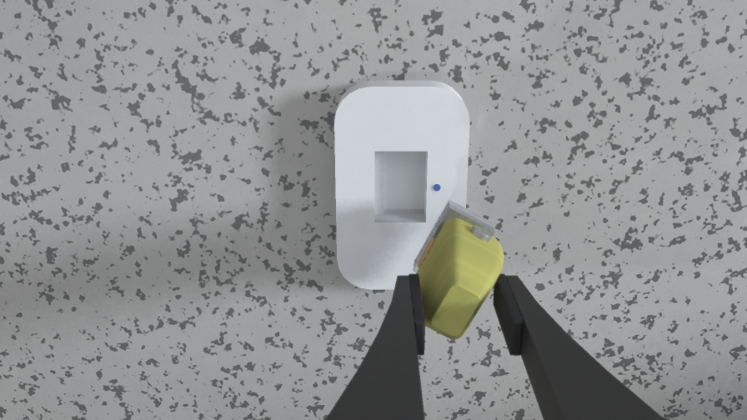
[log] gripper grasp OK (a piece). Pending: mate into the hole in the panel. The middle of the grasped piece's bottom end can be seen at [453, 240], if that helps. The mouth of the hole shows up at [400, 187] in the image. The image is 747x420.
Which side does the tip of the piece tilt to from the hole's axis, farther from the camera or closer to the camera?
Farther
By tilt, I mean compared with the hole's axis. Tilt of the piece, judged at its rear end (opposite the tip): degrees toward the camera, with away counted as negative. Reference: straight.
6°
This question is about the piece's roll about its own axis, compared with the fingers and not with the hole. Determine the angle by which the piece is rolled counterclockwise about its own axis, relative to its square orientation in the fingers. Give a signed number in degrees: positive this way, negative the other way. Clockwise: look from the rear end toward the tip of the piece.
-28
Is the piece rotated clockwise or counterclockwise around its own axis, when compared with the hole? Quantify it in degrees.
Clockwise, 27 deg
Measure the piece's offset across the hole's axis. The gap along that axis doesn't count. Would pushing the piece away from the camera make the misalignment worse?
Yes
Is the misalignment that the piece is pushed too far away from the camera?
Yes
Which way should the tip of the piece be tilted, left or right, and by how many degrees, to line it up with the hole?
Left, 4 degrees
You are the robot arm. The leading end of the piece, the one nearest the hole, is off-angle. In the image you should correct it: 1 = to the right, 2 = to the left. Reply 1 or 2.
2
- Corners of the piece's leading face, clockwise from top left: [449, 200], [490, 222], [456, 279], [416, 258]
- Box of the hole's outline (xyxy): [374, 151, 427, 222]
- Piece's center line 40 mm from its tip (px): [454, 294]
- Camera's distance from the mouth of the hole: 19.8 cm
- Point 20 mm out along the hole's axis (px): [403, 211]
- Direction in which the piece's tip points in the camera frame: [0.10, -0.25, 0.96]
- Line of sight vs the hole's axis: 18 deg
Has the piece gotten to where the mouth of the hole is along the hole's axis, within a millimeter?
No
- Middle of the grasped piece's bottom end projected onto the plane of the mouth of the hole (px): [449, 227]
